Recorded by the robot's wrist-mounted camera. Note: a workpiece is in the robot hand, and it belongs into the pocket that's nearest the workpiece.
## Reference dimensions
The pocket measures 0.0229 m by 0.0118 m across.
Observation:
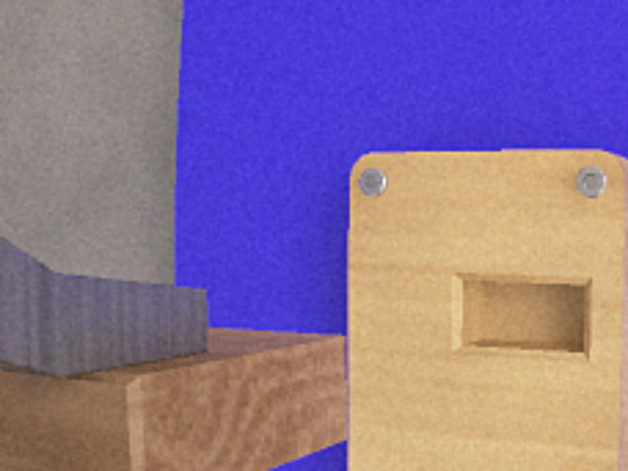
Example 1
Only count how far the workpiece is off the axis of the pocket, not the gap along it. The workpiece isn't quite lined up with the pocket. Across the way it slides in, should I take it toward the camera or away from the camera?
toward

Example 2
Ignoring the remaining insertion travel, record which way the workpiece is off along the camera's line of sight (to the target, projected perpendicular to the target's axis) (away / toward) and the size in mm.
Away, 1 mm

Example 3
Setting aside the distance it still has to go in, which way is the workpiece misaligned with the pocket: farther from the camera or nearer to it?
Farther
